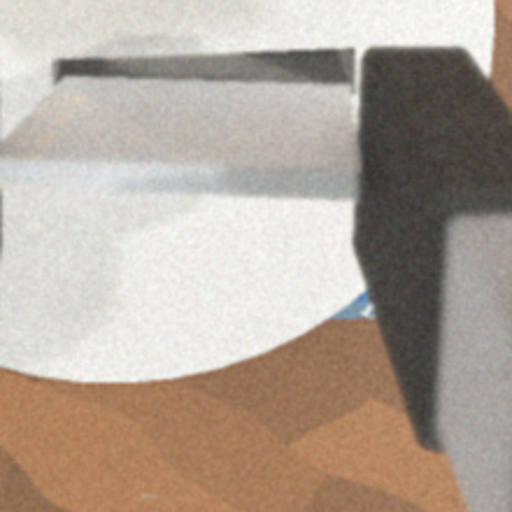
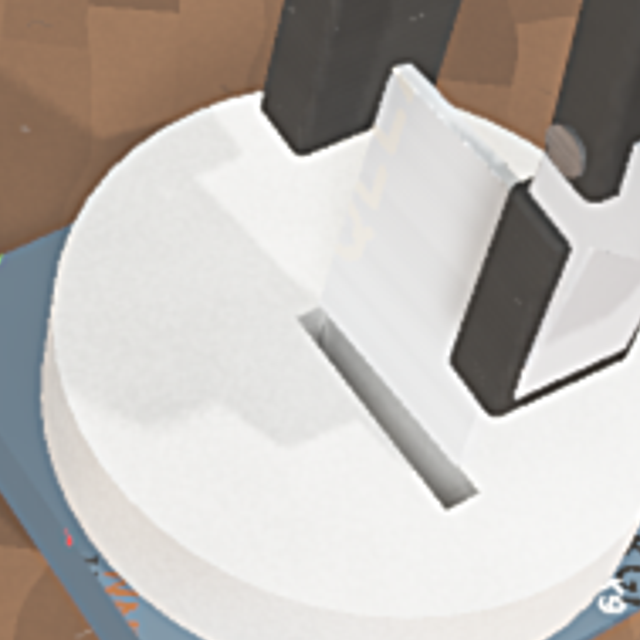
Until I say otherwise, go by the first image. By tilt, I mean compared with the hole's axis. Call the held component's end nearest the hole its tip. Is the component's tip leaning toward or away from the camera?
It's leaning away from the camera.
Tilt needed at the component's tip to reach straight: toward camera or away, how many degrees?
Toward, 10°
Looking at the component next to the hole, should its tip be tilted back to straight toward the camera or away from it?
Its tip should be tilted back toward the camera.
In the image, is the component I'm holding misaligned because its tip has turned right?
Yes
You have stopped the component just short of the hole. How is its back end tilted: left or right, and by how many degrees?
Left, 6°
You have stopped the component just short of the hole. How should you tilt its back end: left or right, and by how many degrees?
Right, 6°
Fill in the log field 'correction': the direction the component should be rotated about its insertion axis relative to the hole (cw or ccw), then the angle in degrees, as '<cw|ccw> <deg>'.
ccw 2
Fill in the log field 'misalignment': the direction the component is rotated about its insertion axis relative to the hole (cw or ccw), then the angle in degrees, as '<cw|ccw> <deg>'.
cw 2
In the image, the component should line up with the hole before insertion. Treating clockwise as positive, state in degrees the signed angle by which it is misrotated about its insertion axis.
+2°
